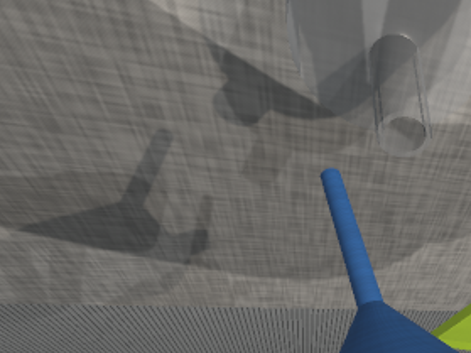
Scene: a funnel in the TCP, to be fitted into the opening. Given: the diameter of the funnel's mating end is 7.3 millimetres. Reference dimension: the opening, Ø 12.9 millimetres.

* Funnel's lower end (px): [330, 175]
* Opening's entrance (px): [404, 135]
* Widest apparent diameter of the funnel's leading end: 20 px
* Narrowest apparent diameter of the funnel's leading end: 13 px
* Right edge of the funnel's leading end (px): [340, 173]
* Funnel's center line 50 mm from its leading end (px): [378, 331]
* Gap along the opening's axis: 9.7 mm
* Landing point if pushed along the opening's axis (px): [328, 149]
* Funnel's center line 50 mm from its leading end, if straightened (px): [339, 331]

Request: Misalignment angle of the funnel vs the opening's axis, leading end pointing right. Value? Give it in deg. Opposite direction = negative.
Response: -11

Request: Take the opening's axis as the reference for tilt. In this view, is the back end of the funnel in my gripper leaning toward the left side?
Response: No

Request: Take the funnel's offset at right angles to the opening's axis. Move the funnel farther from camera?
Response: No

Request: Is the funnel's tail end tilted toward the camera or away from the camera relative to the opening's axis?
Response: Away

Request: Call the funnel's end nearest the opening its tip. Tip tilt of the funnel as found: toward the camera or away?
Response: As found, the tip is tilted 5° toward the camera.
